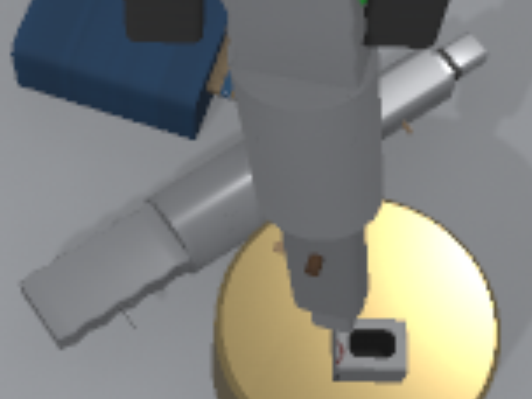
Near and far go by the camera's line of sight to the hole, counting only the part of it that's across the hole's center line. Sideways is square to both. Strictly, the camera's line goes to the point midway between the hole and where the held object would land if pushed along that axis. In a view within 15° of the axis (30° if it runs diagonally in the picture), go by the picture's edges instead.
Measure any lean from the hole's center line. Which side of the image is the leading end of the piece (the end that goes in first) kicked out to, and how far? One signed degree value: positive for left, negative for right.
-10°

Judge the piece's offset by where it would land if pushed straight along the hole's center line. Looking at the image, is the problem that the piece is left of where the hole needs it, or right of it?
It's left of it.

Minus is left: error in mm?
-6.6 mm

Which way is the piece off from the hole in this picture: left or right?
left

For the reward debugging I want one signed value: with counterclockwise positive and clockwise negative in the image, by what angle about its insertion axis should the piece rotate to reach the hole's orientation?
16°

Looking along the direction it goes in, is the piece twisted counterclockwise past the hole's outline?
No.
